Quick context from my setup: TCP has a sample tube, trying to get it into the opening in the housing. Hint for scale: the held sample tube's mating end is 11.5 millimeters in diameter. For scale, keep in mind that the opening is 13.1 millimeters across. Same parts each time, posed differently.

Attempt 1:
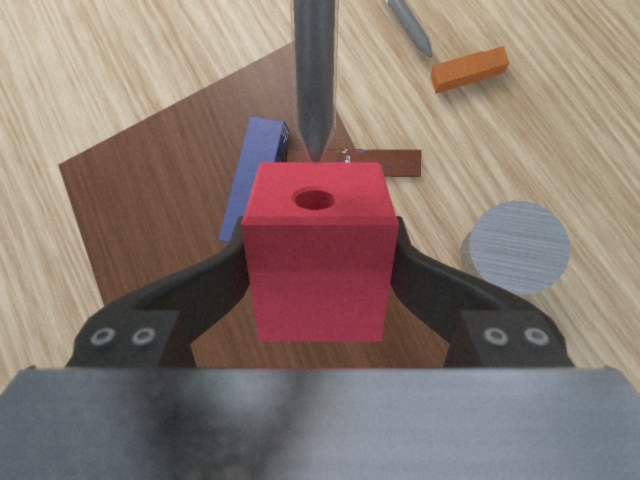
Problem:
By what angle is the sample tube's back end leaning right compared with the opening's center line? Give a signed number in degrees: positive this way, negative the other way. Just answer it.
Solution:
0.0

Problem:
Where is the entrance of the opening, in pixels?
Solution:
[315, 197]

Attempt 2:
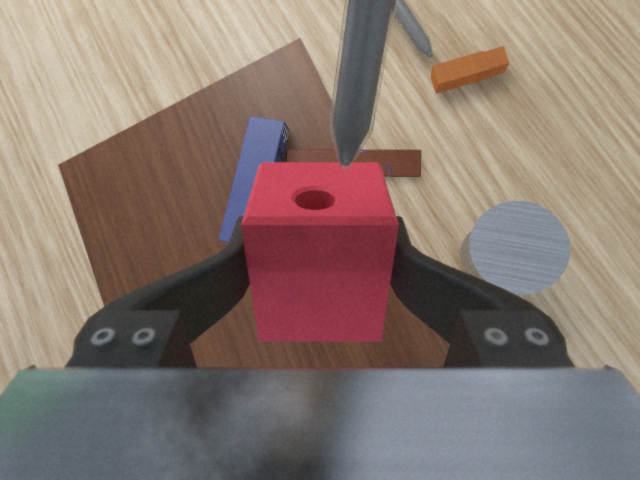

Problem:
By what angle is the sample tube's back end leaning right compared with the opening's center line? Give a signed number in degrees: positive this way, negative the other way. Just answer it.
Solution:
6.6

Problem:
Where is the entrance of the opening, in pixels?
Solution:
[315, 197]

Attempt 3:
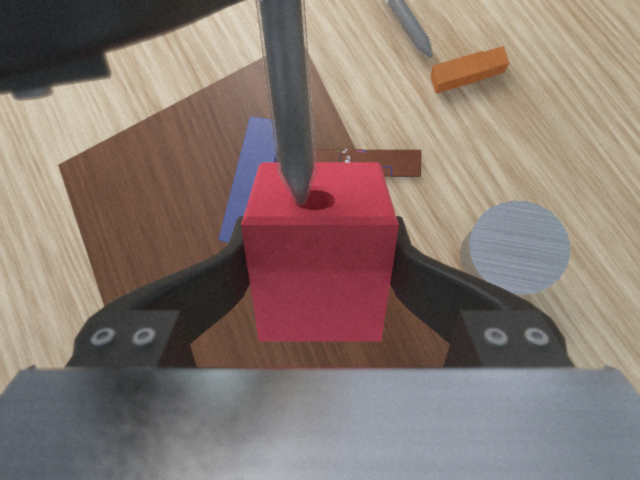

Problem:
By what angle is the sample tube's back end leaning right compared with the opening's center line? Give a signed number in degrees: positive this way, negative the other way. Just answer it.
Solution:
-3.6

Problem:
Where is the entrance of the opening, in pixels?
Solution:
[315, 197]

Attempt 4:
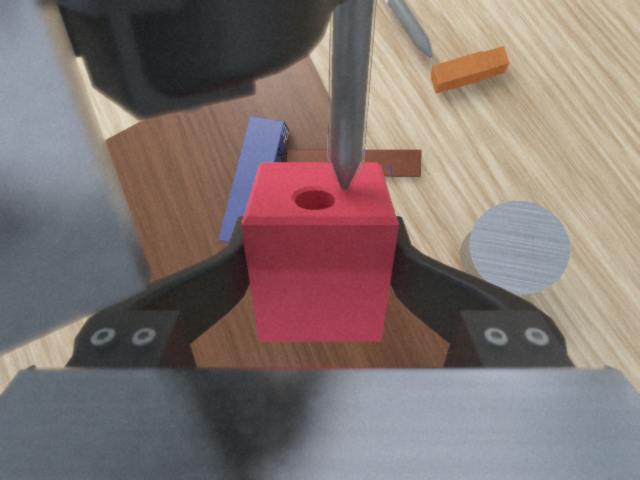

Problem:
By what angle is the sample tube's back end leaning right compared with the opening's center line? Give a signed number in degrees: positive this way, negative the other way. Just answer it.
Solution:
0.2

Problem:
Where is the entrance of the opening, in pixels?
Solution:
[315, 197]

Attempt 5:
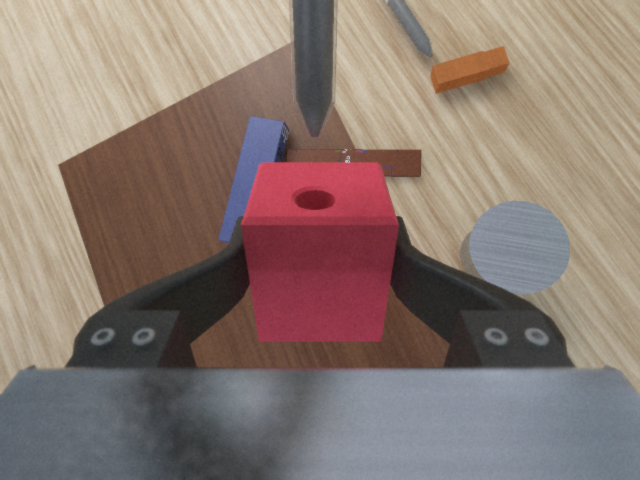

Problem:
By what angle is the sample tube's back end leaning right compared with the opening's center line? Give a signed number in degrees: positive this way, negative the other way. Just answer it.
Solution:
0.0

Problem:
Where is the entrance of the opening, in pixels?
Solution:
[315, 197]

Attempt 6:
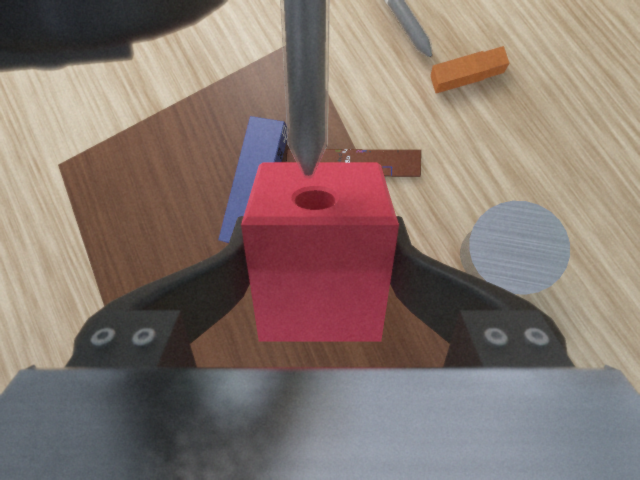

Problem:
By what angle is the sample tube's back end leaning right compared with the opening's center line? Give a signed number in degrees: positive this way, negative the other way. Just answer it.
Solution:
0.0

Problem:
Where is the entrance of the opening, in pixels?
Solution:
[315, 197]

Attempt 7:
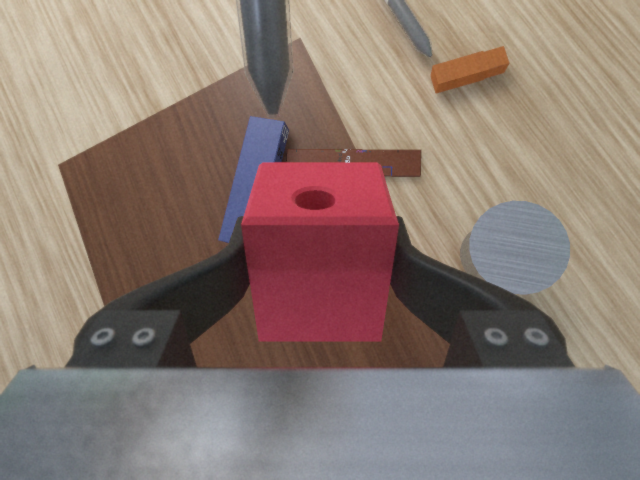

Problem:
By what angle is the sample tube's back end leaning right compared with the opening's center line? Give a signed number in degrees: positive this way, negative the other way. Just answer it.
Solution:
-1.1

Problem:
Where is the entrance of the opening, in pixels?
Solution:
[315, 197]

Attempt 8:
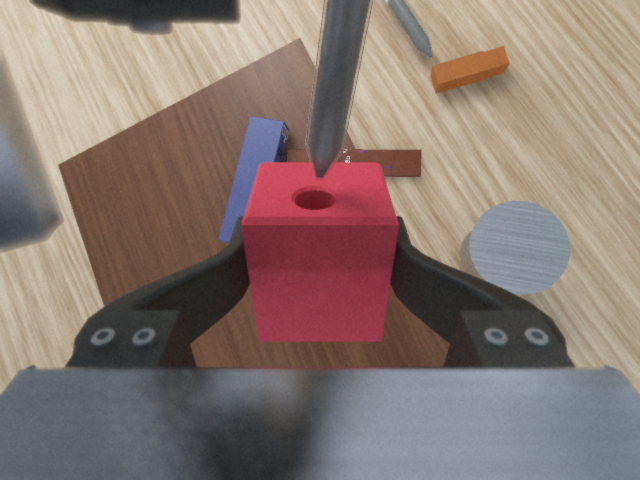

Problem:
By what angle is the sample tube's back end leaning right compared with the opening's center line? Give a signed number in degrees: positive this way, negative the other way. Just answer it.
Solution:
8.3

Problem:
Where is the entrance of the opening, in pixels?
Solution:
[315, 197]
